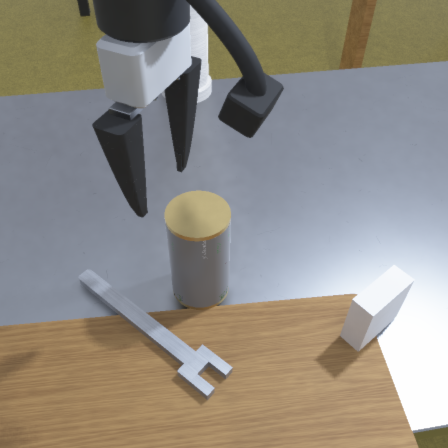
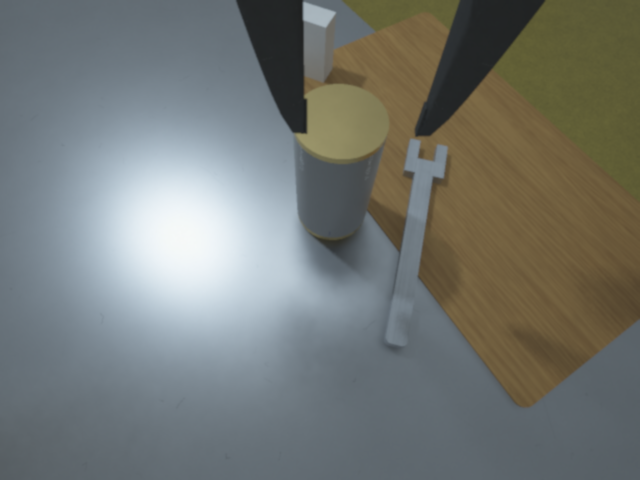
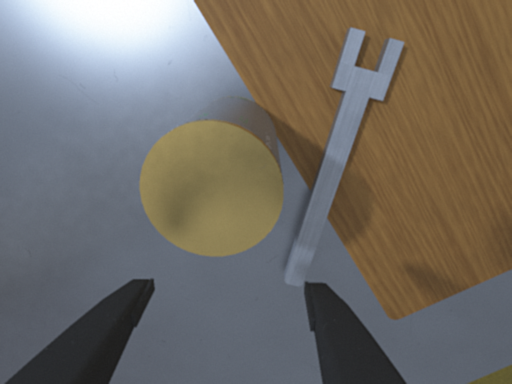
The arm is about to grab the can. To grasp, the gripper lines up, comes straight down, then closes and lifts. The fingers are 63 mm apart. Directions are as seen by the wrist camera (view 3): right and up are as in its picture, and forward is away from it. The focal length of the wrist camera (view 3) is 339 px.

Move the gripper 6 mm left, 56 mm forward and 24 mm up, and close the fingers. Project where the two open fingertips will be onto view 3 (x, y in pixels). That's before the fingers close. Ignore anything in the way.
(172, 217) and (280, 218)

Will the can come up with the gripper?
No.
